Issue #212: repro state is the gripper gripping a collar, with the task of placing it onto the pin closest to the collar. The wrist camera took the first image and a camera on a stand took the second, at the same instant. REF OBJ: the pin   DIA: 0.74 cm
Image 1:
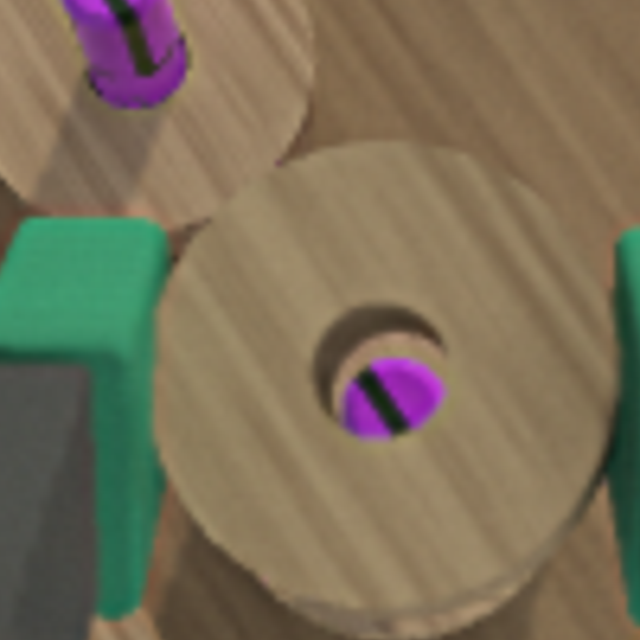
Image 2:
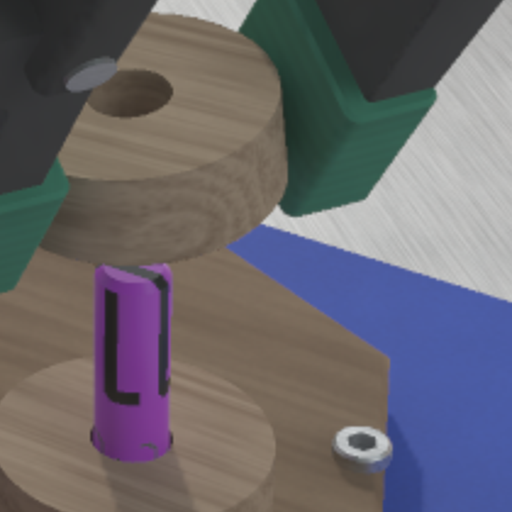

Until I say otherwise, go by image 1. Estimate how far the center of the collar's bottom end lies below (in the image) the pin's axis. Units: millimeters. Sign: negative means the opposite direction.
0.7

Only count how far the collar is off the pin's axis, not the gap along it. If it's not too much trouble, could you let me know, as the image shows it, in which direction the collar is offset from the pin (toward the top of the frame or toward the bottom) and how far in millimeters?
Toward the bottom of the frame, 0.7 mm

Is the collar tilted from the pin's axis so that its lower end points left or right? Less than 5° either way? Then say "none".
Right

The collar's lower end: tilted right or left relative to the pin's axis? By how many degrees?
6° right
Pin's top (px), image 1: (395, 410)
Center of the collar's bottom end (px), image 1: (397, 396)
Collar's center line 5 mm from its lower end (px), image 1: (388, 384)
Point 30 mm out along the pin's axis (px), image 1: (398, 328)
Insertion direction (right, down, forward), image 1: [-0.01, 0.17, 0.99]
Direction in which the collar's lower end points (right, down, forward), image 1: [0.10, 0.17, 0.98]
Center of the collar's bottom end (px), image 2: (138, 179)
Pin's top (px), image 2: (133, 266)
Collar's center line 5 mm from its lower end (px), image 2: (133, 136)
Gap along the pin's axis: 10.4 mm
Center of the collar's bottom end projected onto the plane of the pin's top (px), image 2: (137, 270)
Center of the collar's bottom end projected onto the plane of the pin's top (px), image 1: (396, 420)

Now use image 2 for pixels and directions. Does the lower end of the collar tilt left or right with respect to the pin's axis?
Right

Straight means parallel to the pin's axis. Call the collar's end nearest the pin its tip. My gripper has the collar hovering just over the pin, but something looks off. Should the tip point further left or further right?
Further left.
